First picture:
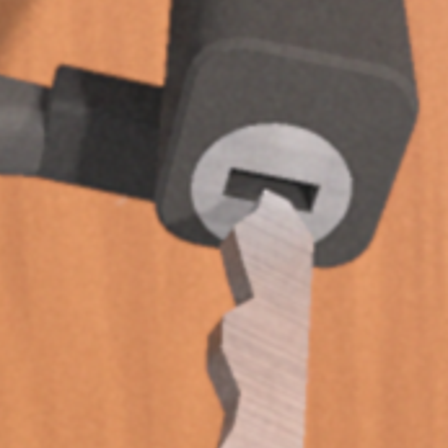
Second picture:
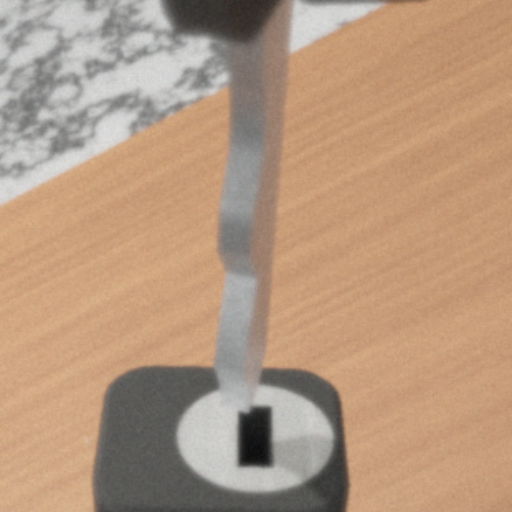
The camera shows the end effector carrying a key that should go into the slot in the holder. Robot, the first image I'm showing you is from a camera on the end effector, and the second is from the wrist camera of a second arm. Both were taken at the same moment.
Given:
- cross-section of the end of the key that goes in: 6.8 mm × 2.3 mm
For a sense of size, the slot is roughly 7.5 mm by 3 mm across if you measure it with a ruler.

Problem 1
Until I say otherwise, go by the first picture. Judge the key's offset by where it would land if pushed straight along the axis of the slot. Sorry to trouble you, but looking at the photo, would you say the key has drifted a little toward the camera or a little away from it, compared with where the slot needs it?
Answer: toward

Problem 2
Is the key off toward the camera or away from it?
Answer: toward

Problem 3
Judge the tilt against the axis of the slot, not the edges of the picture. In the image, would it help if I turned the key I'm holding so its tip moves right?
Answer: No

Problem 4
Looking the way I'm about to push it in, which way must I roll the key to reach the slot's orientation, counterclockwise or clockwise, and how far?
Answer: Counterclockwise, 17°.
